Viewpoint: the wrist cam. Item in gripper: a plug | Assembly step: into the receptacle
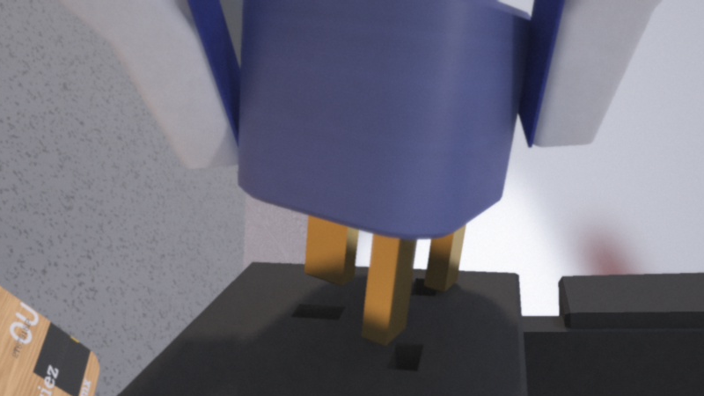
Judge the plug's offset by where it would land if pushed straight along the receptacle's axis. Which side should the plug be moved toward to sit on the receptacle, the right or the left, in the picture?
left
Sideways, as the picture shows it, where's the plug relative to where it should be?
Too far right
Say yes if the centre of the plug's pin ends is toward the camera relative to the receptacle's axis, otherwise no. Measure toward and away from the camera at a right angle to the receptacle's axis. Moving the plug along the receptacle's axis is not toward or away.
no
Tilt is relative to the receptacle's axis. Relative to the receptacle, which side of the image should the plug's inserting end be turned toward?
Right
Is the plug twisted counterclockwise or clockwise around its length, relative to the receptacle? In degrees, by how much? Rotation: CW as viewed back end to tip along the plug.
clockwise, 16.8 deg
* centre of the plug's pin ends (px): [365, 290]
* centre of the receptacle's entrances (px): [360, 314]
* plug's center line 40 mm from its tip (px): [391, 47]
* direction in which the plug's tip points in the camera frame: [-0.11, 0.94, 0.31]
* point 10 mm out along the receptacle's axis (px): [356, 260]
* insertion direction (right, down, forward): [0.05, 0.94, 0.34]
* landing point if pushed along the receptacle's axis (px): [366, 305]
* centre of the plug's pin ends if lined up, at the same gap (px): [359, 298]
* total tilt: 9.4 deg
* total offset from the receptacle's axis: 3.1 mm
